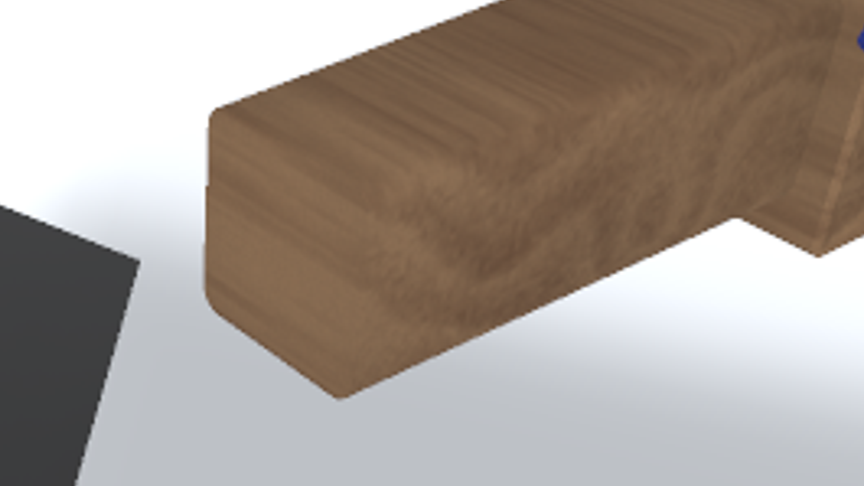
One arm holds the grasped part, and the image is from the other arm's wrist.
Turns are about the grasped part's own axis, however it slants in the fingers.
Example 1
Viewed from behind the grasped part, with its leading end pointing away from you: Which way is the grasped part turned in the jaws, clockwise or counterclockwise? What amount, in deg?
26° counterclockwise
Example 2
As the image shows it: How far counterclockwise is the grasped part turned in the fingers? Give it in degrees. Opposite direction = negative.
-26
